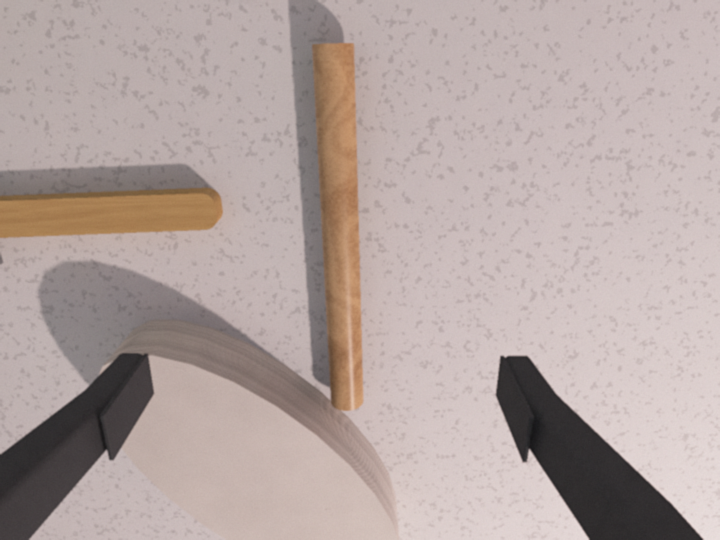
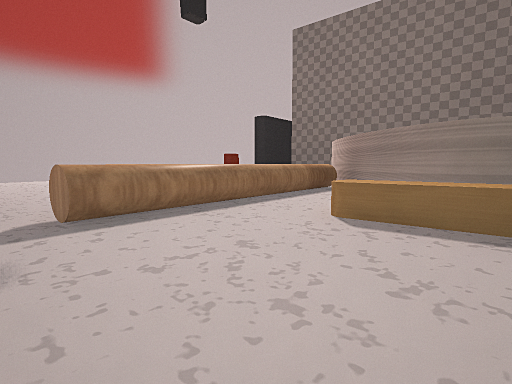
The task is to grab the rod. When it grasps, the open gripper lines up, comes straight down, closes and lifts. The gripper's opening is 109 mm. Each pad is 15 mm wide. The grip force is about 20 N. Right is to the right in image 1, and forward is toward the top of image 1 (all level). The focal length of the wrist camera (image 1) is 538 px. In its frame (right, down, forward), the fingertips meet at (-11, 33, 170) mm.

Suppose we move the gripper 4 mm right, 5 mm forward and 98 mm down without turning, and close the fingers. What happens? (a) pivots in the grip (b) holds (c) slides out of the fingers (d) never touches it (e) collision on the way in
c

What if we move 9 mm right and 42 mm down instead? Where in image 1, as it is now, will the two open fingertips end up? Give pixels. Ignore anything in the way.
(214, 314) and (495, 316)

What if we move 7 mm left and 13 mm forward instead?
(122, 338) and (477, 340)

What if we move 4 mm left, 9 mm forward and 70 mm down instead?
(196, 267) and (449, 269)

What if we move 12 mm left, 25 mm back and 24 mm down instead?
(153, 396) and (444, 398)

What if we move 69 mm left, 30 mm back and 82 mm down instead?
(77, 332) and (306, 334)

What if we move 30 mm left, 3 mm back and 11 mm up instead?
(40, 400) and (406, 402)

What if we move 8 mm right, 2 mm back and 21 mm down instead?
(197, 345) and (506, 346)

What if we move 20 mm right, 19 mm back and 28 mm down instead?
(237, 376) and (527, 377)
